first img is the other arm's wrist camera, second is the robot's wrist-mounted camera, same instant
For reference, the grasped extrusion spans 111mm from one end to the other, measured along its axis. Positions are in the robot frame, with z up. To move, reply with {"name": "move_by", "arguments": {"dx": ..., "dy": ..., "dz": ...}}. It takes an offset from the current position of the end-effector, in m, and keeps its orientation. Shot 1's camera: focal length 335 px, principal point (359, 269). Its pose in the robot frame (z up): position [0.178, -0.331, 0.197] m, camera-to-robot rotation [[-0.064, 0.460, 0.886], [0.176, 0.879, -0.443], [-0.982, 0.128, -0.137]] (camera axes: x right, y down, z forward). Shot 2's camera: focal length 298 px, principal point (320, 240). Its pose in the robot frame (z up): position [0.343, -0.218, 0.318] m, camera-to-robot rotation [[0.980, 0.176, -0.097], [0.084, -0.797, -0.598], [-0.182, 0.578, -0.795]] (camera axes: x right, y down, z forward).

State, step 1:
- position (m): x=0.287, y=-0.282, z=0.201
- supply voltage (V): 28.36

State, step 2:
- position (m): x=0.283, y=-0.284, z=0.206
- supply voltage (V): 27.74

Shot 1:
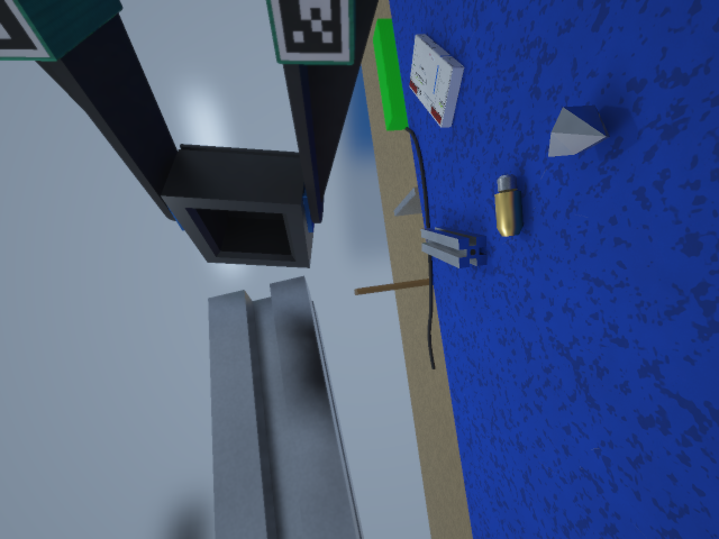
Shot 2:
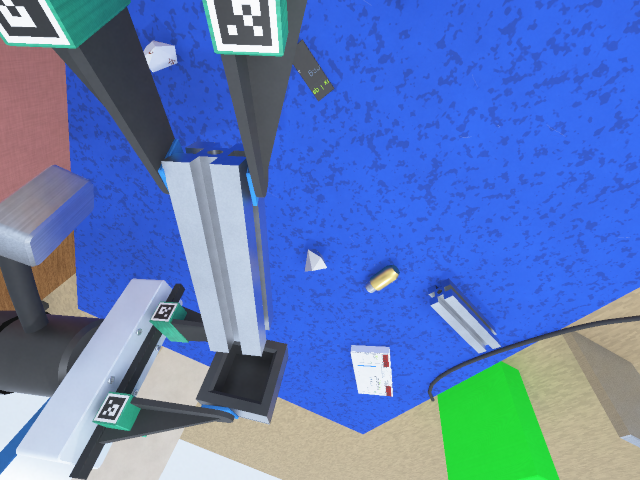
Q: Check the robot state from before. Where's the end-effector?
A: x=0.283, y=-0.284, z=0.206

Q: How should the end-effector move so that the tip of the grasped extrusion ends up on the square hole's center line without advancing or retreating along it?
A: {"name": "move_by", "arguments": {"dx": 0.001, "dy": -0.003, "dz": 0.013}}
